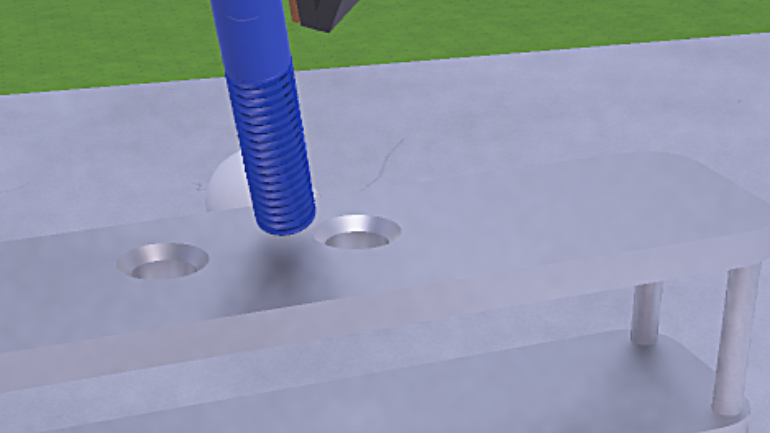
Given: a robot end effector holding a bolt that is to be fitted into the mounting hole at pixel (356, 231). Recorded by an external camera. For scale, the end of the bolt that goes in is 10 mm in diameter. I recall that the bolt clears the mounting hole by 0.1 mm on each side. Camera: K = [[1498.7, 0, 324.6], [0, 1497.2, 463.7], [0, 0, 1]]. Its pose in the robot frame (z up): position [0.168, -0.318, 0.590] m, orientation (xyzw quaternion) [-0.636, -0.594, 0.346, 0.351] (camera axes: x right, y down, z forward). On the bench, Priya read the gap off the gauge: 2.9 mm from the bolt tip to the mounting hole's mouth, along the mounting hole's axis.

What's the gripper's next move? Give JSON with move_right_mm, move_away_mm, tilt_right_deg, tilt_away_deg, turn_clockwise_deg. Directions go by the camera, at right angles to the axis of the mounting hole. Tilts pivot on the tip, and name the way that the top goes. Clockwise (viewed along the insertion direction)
{"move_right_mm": 11.1, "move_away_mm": -0.3, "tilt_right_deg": 6, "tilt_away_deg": 21, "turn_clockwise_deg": 0}
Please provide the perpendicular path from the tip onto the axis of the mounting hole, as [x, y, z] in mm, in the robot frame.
[0.8, 11.1, 0.0]
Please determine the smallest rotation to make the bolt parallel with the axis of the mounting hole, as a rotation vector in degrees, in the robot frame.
[-7, -21, 0]
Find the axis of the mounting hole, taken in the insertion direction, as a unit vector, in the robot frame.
[0.00, 0.00, -1.00]
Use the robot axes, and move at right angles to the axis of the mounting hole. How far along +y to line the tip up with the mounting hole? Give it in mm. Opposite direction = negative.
11.1
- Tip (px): (286,215)
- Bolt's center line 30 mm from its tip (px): (257,60)
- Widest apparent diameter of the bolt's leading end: 61 px
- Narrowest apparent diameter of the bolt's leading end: 41 px
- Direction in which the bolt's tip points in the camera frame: [0.12, 0.61, 0.79]
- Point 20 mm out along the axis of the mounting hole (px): (355,108)
